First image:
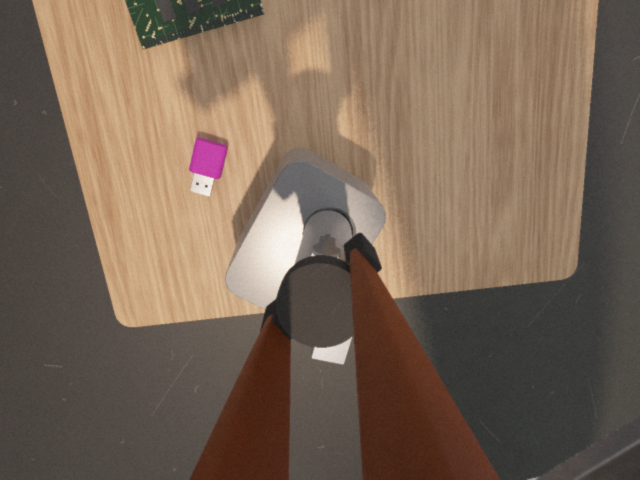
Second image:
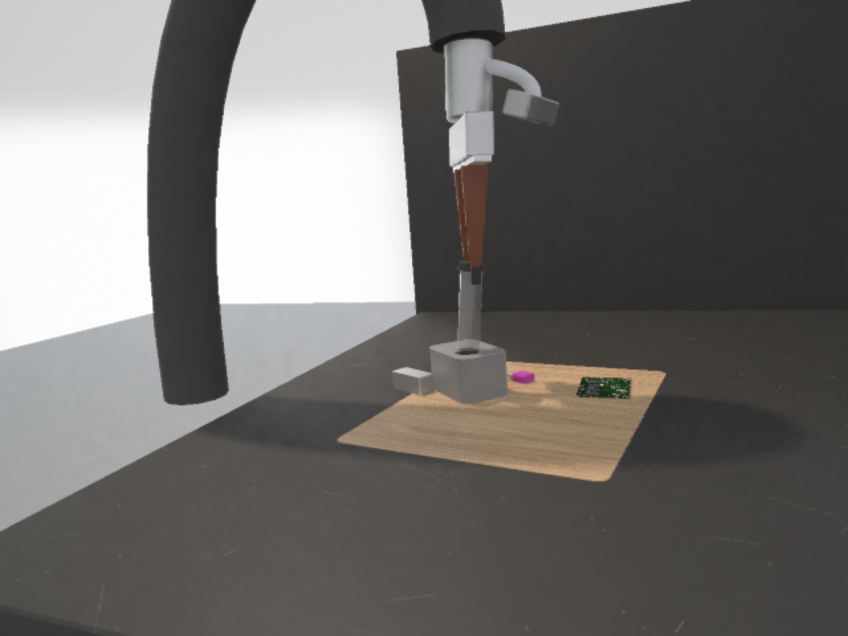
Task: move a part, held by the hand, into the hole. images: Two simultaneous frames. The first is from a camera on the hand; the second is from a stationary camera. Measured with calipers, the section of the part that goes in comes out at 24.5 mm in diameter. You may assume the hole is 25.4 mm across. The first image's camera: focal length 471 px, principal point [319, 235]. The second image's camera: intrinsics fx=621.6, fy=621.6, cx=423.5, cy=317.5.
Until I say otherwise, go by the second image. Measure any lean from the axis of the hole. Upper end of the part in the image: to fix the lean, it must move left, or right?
left
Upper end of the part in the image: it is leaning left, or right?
right
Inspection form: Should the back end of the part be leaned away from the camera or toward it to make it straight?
The back end should be leaned 2° toward the camera.
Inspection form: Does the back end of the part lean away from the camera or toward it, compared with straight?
The back end leans 2° away from the camera.
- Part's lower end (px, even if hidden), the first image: [327, 233]
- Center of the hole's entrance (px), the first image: [329, 233]
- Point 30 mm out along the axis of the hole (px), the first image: [333, 253]
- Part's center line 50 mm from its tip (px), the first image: [325, 262]
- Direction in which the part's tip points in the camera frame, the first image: [0.04, -0.25, 0.97]
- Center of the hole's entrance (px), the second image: [467, 351]
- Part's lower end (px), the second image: [468, 349]
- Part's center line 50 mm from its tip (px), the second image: [470, 304]
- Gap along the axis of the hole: 2 mm
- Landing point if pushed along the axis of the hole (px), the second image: [468, 351]
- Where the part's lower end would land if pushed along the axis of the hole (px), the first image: [327, 231]
